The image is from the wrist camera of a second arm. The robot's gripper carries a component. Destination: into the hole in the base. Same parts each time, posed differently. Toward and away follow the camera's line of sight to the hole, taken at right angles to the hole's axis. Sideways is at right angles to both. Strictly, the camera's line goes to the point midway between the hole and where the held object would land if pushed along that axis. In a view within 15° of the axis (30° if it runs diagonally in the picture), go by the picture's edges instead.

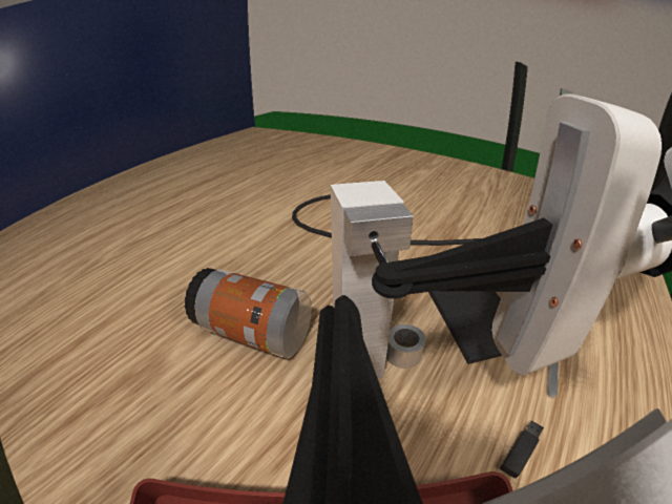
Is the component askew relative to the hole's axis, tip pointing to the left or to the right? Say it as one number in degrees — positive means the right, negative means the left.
3.1

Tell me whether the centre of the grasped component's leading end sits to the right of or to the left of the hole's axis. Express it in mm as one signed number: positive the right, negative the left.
-1.6

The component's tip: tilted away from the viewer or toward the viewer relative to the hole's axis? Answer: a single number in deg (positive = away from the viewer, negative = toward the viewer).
-5.0
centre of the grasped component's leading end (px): [374, 244]
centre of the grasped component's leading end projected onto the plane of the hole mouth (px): [370, 236]

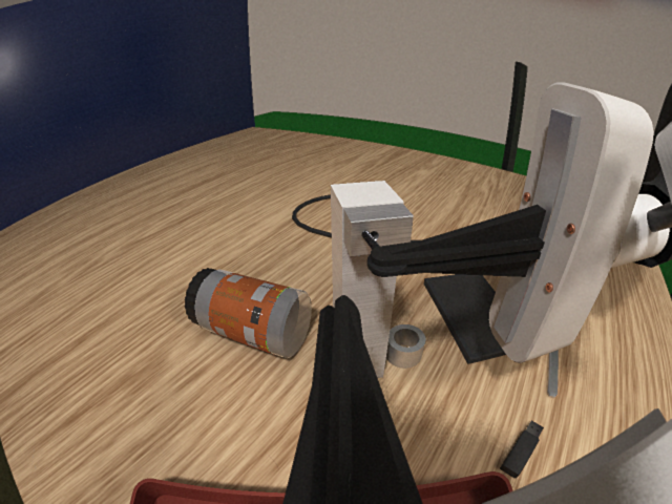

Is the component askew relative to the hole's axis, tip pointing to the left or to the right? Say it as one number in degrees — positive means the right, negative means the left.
-4.9

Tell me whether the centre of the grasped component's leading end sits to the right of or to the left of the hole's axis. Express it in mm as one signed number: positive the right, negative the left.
-3.0

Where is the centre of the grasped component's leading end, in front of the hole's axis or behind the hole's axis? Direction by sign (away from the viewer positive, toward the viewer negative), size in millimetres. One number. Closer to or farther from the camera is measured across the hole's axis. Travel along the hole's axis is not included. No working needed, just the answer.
-3.7
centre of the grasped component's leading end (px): [365, 233]
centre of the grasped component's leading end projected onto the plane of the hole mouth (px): [365, 233]

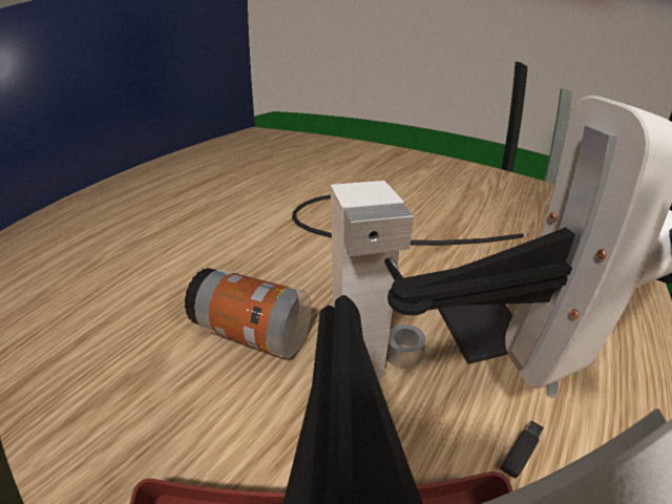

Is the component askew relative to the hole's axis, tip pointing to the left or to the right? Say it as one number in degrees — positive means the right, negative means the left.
0.1

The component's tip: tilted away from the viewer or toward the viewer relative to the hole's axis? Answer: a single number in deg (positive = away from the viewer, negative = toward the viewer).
-0.1

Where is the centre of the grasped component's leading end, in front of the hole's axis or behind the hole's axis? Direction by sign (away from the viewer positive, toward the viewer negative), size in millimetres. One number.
0.0
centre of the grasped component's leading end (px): [388, 260]
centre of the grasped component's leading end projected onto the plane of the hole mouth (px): [373, 236]

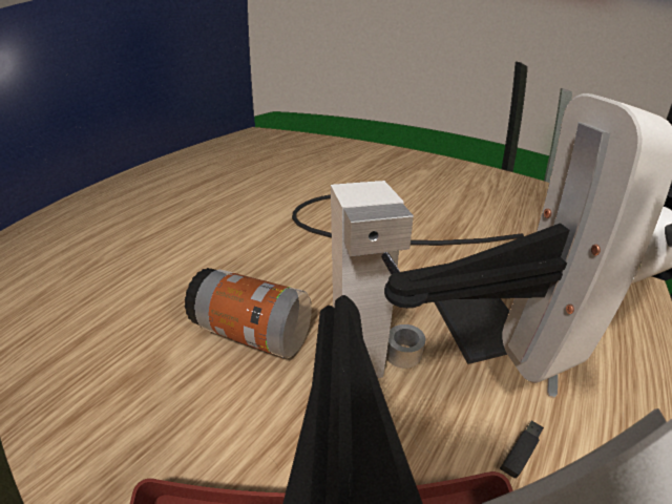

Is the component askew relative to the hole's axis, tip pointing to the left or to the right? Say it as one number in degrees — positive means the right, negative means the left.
0.0

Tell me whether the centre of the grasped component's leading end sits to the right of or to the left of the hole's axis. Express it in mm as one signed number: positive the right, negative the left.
0.0

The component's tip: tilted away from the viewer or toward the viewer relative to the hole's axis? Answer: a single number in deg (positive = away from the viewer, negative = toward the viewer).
0.0

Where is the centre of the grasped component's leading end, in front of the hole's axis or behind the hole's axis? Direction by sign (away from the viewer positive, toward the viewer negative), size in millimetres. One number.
0.0
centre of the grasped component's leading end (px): [385, 255]
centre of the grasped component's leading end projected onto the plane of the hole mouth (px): [373, 235]

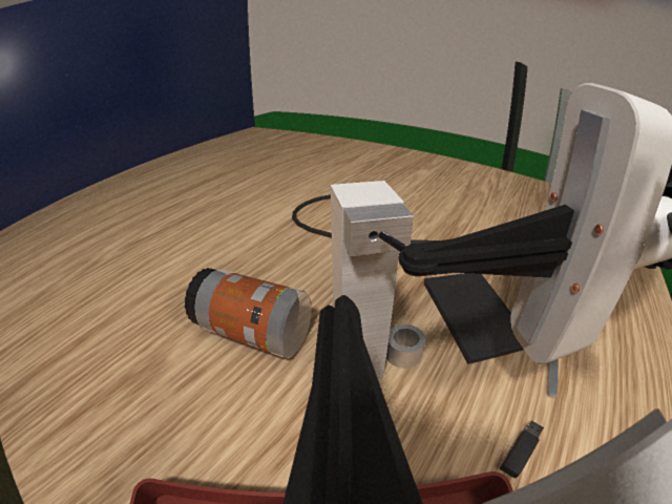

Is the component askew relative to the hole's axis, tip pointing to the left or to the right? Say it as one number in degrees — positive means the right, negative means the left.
-17.4

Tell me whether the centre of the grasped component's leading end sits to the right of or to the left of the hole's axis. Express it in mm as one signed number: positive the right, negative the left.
3.5

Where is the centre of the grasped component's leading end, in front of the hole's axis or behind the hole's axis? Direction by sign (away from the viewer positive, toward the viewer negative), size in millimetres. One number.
-2.8
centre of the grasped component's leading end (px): [381, 234]
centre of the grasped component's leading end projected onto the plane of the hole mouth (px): [377, 227]

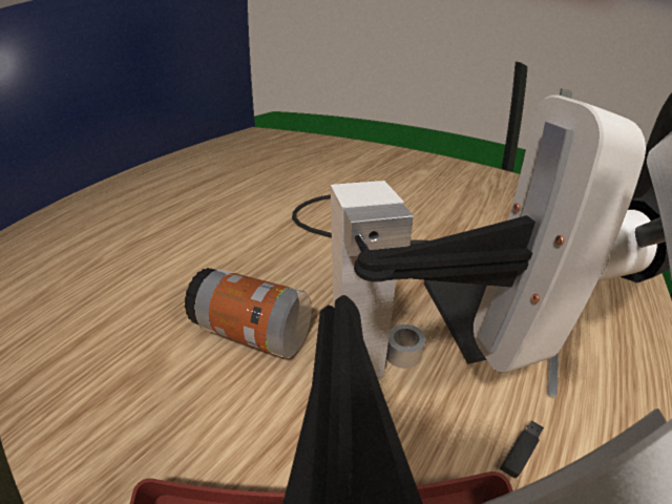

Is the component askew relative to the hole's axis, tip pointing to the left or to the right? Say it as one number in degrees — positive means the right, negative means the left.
-0.3

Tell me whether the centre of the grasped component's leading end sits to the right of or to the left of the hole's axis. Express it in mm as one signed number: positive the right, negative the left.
-6.7

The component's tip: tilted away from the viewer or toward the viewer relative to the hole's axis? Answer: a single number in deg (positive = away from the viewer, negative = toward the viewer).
0.1

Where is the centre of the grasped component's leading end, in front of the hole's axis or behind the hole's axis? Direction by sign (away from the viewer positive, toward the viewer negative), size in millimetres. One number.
-4.3
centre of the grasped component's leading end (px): [358, 237]
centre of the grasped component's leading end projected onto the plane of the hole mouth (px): [357, 236]

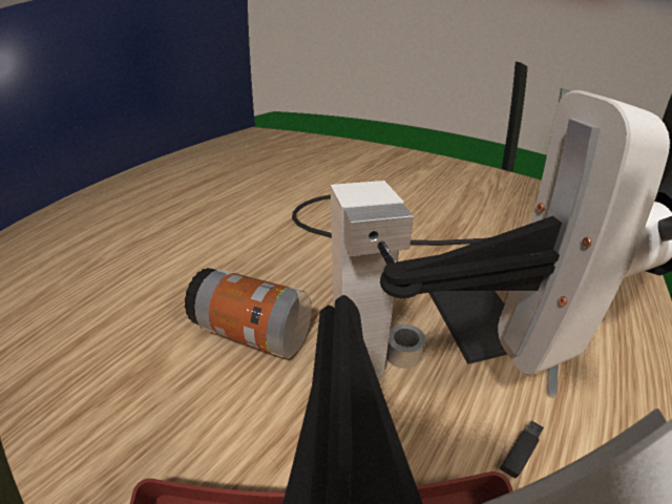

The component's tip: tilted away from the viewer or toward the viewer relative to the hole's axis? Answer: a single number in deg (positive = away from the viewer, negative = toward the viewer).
-4.4

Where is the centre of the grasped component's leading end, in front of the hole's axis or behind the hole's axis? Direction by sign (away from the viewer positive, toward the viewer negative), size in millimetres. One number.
-1.9
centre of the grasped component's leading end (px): [381, 244]
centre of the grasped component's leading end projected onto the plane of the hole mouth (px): [373, 232]
